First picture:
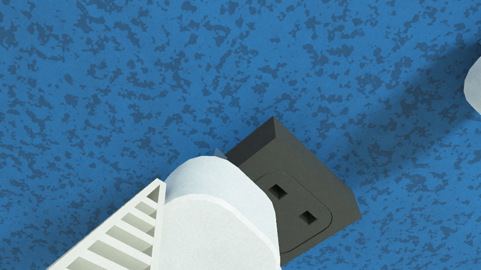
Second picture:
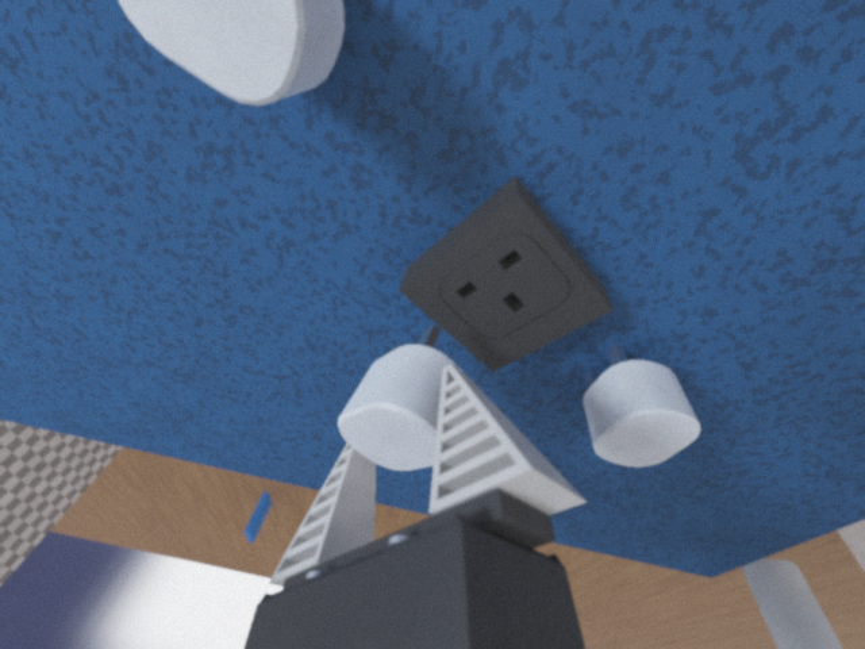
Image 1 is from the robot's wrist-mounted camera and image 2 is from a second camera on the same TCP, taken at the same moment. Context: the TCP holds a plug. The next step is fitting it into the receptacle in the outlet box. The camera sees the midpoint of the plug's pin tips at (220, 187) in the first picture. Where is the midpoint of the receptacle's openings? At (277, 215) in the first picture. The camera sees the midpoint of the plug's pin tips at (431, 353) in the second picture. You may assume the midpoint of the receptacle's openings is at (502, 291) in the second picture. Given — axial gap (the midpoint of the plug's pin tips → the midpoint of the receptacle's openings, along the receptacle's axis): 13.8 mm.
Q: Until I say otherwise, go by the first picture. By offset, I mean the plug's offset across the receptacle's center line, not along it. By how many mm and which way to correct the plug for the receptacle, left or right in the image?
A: 25 mm right

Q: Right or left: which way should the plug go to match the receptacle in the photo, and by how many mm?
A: Right, 25 mm

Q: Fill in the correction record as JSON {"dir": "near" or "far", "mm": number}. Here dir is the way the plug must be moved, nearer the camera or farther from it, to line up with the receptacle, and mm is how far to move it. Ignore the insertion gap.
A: {"dir": "far", "mm": 29}

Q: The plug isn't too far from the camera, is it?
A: No, it isn't.

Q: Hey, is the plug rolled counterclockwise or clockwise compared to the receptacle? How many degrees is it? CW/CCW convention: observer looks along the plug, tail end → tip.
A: 0°

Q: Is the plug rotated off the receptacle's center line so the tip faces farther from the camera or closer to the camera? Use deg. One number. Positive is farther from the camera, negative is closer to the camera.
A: 11

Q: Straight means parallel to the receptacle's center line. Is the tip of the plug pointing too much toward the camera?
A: No
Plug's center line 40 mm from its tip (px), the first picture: (211, 248)
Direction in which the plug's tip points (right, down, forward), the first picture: [0.02, -0.35, 0.93]
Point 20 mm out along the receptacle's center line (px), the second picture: (503, 322)
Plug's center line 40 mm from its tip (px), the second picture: (394, 431)
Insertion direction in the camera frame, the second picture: [0.14, -0.64, 0.76]
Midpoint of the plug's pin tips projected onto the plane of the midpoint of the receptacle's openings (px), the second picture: (435, 333)
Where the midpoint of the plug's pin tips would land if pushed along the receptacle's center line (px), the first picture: (222, 167)

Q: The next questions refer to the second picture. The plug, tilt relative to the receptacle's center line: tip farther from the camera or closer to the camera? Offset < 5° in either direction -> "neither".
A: neither

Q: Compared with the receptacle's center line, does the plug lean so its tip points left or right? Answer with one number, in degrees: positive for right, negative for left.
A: 11

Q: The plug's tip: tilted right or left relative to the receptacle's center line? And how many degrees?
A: Right, 11°
